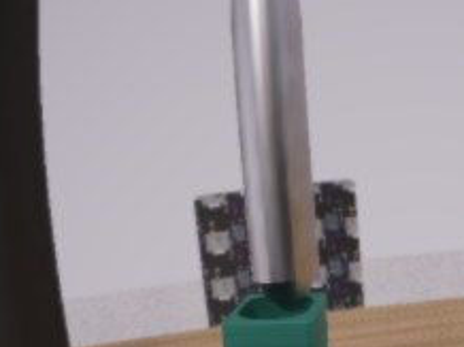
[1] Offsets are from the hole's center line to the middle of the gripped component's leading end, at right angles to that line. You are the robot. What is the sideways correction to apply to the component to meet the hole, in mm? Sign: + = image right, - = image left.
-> -2.1 mm
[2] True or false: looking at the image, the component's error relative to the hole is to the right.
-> True
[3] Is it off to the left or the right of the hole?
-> right
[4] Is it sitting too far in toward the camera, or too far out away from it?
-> Too far out away from it
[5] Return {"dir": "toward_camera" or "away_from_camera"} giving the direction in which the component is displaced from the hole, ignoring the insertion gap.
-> {"dir": "away_from_camera"}
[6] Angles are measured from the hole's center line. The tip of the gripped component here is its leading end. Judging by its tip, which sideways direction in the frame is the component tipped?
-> Right
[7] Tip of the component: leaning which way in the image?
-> Right
